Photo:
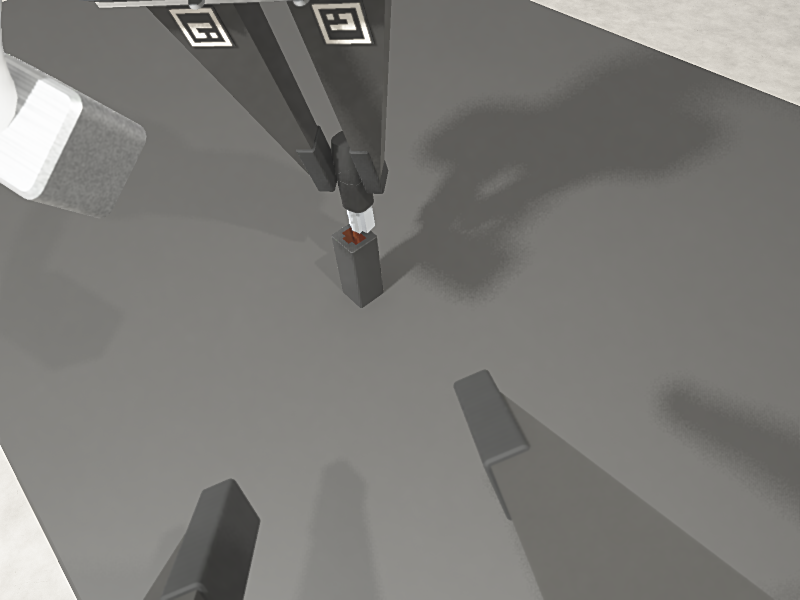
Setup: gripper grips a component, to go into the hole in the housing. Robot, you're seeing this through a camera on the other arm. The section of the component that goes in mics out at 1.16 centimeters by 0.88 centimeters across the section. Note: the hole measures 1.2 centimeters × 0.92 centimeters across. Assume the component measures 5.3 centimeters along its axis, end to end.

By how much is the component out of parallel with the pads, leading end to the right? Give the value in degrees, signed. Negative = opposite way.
-2
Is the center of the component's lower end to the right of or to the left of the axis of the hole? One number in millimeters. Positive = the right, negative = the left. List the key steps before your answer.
Leading end at (362, 225), hole at (354, 235)
Gap along the axis ≈ 0.5 mm
Pushed straight in, it lands at (362, 226)
Its miss has a component of 10.0 px to the right
Scale that way ≈ 1.93 px/mm
Offset = 10.0 / 1.93 = 5.2 mm
Answer: 5.2
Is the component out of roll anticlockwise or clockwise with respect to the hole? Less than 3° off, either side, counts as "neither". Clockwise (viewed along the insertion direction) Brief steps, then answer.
Across its leading end, its midline runs from (357, 230) to (367, 221)
Matched to the hole, that would run from (356, 230) to (369, 221)
So it's rolled about 12° anticlockwise
Answer: anticlockwise
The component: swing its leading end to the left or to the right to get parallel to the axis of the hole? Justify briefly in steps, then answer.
Leading end at (362, 225)
50 mm back along its center line: (347, 143)
If it were straight, that would be at (351, 146)
The difference has a component of 3.8 px to the left
At about 2.2 px/mm, that's 3.8 / 2.2 = 1.7 mm
Its tail end leans asin(1.7 / 50) = 2° that way, so its leading end points to the right
Answer: left
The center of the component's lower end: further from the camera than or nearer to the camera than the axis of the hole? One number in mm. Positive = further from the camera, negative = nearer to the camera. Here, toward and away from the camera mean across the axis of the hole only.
5.5
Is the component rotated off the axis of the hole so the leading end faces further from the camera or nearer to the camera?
nearer
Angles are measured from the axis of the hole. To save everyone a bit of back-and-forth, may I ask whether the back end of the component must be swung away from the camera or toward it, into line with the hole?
Toward
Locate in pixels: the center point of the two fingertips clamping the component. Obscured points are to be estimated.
(353, 180)
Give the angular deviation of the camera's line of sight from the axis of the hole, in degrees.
45
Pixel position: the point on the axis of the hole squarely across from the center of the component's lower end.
(353, 234)
